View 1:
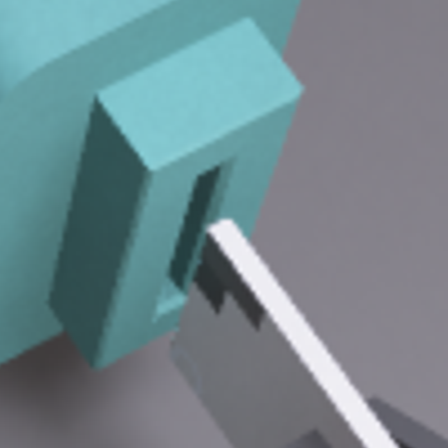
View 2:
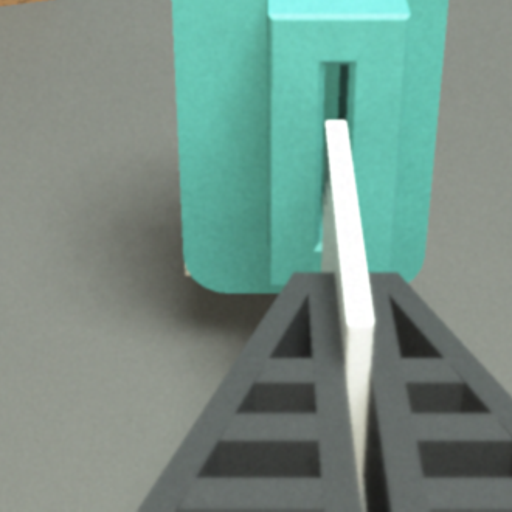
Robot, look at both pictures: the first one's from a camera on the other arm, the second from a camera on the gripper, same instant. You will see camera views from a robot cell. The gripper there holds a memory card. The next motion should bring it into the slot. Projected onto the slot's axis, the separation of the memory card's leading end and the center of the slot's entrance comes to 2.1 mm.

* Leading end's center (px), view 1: [196, 287]
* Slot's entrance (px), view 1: [193, 240]
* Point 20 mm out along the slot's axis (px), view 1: [324, 422]
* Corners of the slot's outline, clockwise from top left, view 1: [202, 176], [229, 162], [185, 299], [160, 312]
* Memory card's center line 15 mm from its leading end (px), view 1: [292, 421]
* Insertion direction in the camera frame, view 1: [-0.52, -0.79, 0.32]
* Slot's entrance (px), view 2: [334, 161]
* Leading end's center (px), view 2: [332, 209]
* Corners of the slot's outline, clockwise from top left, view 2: [325, 67], [349, 67], [341, 246], [319, 246]
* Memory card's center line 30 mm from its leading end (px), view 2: [352, 410]
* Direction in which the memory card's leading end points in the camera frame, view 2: [0.00, -0.46, 0.89]
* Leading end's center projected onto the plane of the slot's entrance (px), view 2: [331, 198]
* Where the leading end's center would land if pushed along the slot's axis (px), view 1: [183, 269]

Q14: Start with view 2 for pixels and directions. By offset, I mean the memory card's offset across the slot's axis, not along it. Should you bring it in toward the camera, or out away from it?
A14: In toward the camera

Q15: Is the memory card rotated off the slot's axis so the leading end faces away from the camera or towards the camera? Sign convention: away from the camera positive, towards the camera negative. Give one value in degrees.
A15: 0

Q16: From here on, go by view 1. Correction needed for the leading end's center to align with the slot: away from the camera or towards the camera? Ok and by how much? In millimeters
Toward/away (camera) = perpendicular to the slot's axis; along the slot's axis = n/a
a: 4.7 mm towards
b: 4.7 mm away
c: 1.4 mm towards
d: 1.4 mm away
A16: a

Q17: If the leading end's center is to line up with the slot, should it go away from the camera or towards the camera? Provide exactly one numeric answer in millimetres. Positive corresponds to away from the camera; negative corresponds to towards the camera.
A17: -4.7

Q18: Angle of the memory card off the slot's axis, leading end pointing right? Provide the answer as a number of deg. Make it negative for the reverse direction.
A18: 0
